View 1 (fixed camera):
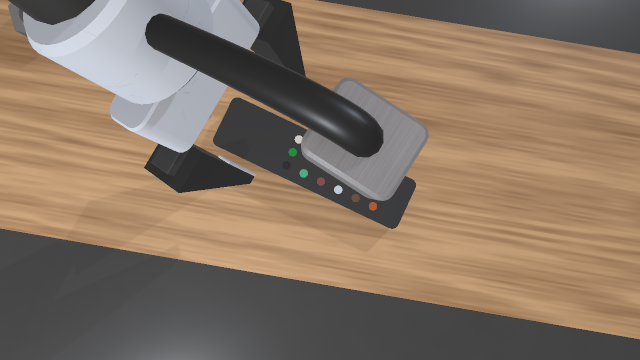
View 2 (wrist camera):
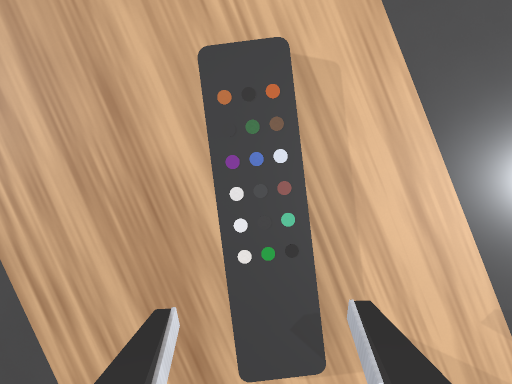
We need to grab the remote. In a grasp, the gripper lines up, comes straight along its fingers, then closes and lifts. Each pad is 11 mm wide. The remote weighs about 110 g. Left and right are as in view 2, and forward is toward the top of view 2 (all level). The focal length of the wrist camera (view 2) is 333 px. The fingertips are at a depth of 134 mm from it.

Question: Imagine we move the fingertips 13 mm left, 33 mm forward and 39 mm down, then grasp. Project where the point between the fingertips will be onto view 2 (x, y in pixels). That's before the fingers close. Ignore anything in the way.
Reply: (235, 217)

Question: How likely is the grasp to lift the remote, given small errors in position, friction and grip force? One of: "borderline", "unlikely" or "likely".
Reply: unlikely

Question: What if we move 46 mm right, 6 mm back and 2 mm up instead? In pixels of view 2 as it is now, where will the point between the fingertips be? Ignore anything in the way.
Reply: (378, 329)

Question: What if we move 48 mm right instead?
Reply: (382, 312)

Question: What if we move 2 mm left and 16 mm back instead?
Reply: (257, 350)

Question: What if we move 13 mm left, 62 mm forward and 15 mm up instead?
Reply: (224, 155)

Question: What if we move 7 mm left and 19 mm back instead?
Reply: (246, 357)

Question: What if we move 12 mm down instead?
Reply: (262, 300)
